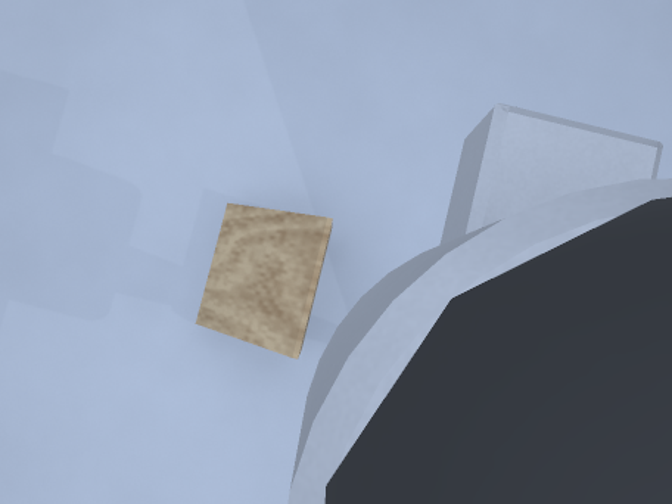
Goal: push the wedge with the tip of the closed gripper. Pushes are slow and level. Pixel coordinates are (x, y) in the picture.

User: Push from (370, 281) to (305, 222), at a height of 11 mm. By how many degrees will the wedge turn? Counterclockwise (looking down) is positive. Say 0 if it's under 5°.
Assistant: 22
